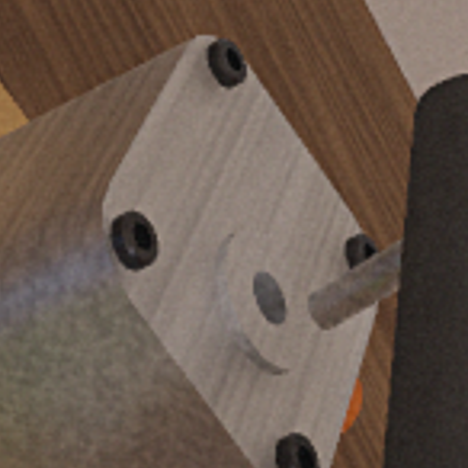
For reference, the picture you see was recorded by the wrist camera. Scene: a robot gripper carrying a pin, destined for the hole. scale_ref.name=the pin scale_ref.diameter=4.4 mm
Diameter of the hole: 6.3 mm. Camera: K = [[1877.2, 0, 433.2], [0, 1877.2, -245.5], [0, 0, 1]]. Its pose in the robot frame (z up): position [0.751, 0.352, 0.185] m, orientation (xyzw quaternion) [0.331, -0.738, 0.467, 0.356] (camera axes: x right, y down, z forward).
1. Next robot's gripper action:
Swing the pin's rear end 6° toward the bottom of the picture and 3° further from the camera, pivoting on its tip. Shift the pin 0.004 m toward the top of the picture and 0.002 m further from the camera. Then push it straight in.

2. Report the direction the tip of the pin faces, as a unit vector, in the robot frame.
[-0.11, 0.00, -0.99]

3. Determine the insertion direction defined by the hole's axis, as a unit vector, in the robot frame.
[0.00, 0.00, -1.00]
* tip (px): (321,311)
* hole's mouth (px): (269,298)
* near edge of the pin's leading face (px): (311,316)
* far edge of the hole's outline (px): (282,292)
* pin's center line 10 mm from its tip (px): (390,270)
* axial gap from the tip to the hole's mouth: 0.007 m
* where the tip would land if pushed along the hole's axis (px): (272,333)
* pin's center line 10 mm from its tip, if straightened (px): (397,277)
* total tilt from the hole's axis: 7°
